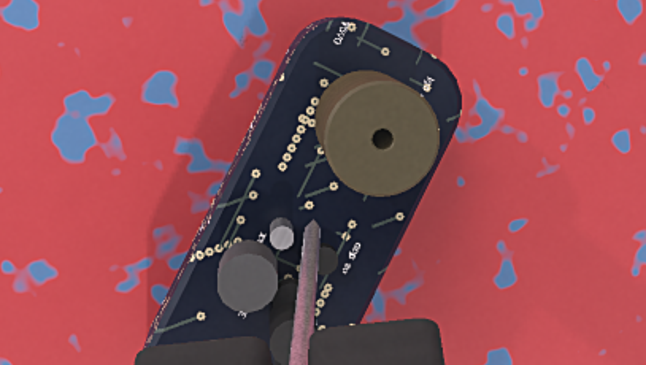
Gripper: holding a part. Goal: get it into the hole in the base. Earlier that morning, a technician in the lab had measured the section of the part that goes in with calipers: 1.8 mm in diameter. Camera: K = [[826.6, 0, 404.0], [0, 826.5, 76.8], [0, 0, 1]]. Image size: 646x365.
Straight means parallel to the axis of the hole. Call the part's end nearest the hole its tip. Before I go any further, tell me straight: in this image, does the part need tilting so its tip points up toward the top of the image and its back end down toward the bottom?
No
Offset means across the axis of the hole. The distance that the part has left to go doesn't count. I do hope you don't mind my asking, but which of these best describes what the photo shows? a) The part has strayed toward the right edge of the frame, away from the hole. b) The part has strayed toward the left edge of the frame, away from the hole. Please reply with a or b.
b
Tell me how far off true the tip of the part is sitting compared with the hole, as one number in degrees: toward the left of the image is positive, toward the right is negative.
-6°
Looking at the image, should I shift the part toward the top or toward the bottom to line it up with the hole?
Shift it toward the top of the image.
